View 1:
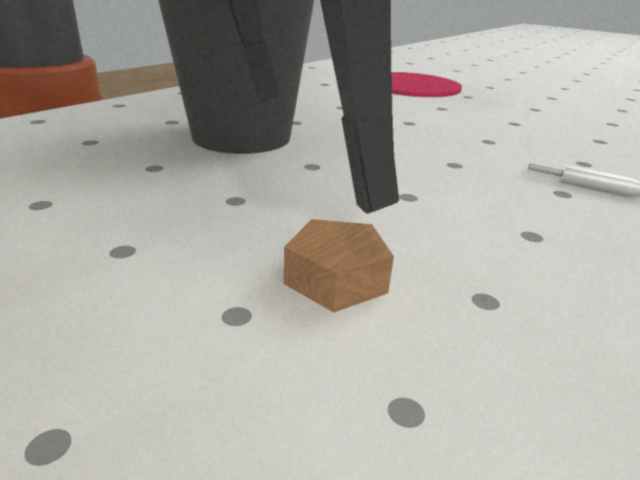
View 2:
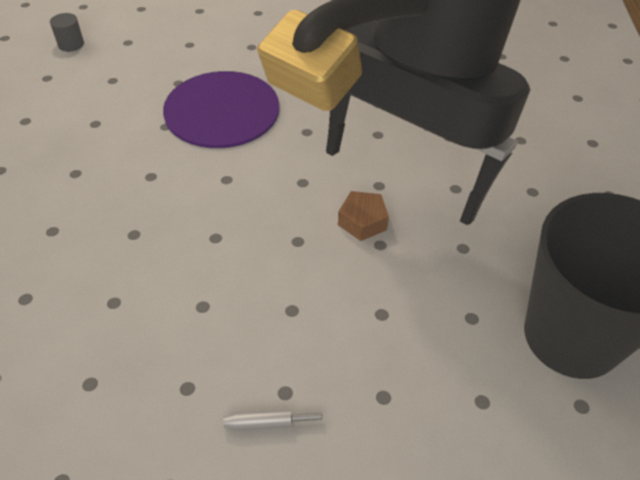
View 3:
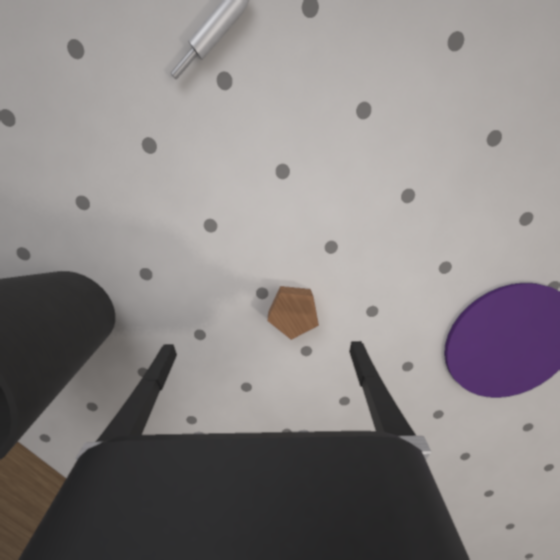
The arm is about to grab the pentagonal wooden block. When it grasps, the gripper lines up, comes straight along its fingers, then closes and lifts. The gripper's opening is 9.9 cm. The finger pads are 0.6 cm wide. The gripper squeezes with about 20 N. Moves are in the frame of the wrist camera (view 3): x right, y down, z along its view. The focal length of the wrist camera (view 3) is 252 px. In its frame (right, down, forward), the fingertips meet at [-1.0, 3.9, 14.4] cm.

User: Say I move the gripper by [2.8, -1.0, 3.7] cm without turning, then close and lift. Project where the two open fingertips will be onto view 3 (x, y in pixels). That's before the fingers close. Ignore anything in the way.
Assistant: [236, 321] and [374, 318]

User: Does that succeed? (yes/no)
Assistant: yes
